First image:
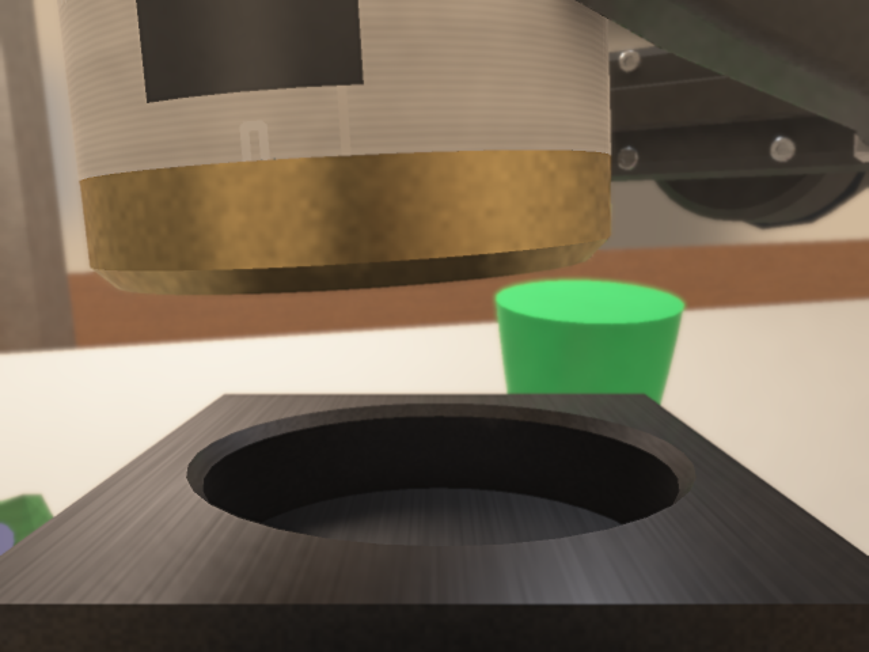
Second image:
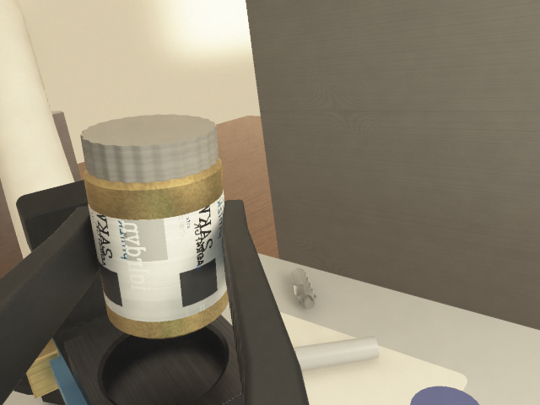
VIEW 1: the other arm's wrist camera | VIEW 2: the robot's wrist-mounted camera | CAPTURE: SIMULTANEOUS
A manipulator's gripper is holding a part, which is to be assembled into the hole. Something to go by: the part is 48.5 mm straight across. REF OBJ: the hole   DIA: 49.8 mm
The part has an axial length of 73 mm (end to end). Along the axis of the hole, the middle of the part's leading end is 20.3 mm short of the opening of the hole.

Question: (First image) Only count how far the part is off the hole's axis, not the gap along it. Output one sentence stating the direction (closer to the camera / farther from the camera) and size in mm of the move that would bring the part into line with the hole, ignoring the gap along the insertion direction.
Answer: Move it 5.9 mm farther from the camera.
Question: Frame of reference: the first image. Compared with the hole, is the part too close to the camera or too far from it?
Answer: Too close
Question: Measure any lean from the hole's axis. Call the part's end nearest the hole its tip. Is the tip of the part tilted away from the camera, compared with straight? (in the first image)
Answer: Yes
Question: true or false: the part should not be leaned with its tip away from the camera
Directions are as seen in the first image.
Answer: true
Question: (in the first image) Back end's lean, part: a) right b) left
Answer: b
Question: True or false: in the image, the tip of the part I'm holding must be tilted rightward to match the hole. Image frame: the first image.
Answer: False
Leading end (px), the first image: (359, 267)
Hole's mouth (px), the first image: (440, 452)
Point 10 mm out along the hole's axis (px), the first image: (440, 361)
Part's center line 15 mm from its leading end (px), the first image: (348, 109)
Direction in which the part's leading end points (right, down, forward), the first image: [0.05, 0.99, 0.15]
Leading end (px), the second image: (170, 303)
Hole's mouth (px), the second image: (164, 358)
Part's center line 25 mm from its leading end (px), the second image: (163, 249)
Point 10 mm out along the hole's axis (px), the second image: (161, 340)
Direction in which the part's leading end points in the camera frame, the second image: [0.01, 0.92, 0.38]
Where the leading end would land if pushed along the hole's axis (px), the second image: (176, 341)
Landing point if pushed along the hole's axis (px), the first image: (361, 469)
